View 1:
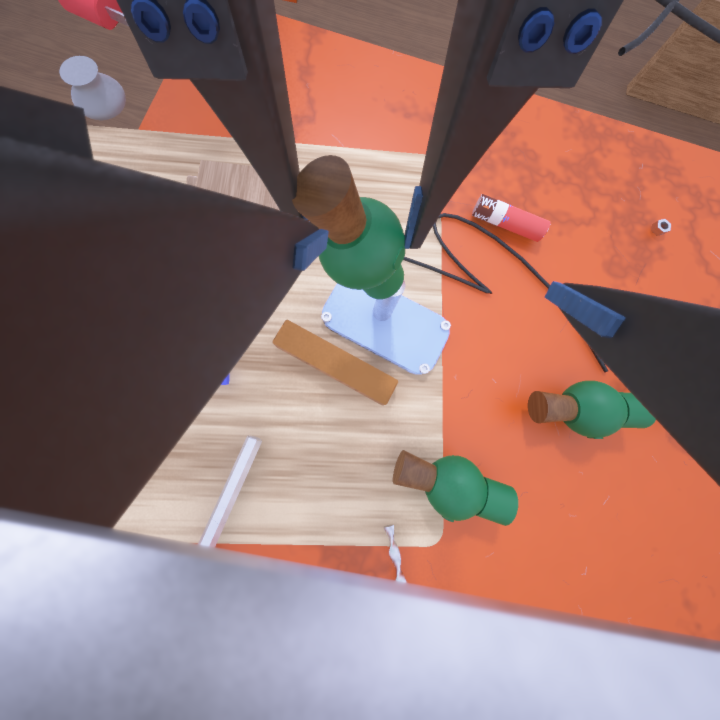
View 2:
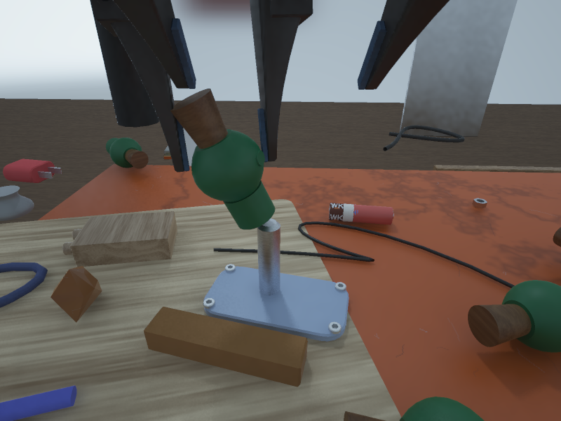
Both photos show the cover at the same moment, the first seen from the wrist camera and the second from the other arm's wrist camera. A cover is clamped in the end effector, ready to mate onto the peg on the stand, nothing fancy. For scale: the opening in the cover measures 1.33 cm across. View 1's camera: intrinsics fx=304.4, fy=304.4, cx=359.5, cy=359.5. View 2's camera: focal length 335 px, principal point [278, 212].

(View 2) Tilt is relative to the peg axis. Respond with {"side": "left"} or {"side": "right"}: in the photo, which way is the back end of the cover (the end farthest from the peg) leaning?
{"side": "left"}
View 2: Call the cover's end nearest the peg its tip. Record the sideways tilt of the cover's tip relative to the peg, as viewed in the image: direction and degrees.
Right, 24°
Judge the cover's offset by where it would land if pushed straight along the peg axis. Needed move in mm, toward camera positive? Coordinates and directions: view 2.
-0.9 mm
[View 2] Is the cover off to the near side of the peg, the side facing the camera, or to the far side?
near
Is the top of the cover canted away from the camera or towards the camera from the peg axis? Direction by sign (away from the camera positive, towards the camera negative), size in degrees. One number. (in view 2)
-4
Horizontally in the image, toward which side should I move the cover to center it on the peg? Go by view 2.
The right.
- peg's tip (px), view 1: [393, 283]
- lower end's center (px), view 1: [382, 278]
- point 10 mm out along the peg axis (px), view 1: [397, 274]
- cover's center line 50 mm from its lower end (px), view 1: [340, 215]
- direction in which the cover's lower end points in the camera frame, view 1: [0.35, 0.17, 0.92]
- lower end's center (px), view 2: [256, 216]
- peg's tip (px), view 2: [268, 222]
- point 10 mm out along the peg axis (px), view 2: [268, 205]
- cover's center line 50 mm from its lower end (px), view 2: [207, 129]
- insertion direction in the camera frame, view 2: [0.00, 0.88, 0.48]
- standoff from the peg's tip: 4.3 mm
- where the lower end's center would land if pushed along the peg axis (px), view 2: [256, 223]
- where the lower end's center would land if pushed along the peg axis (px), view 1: [381, 282]
